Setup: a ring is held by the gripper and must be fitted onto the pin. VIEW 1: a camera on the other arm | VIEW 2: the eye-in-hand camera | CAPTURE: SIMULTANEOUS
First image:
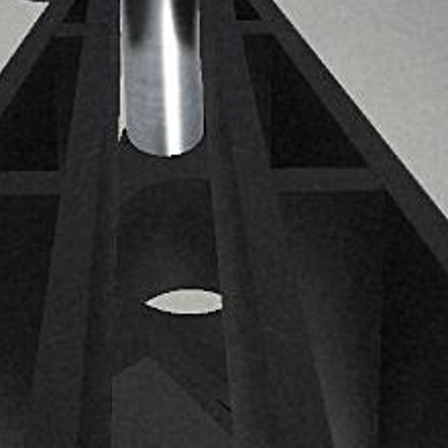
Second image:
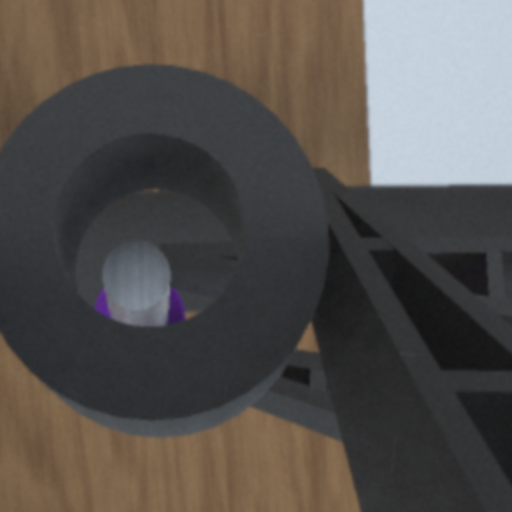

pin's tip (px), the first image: (165, 128)
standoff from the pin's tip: 14.8 mm
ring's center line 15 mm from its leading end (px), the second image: (151, 238)
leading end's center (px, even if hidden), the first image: (187, 240)
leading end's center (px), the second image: (156, 269)
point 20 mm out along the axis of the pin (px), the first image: (170, 253)
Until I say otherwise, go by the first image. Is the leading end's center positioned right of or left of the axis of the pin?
right
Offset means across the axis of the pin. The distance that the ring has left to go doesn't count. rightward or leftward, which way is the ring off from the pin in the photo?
rightward
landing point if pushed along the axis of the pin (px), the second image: (156, 294)
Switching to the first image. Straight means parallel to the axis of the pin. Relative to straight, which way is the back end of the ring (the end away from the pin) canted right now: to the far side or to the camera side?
Far side
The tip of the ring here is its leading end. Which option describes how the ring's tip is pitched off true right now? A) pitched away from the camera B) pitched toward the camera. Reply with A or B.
B
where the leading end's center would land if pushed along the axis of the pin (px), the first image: (184, 145)
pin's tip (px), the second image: (136, 274)
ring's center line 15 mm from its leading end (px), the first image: (190, 326)
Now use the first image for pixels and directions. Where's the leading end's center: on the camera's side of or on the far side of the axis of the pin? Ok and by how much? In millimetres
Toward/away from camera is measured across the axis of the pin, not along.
3.1 mm to the camera's side
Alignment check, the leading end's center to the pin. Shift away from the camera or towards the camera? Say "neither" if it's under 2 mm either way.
away
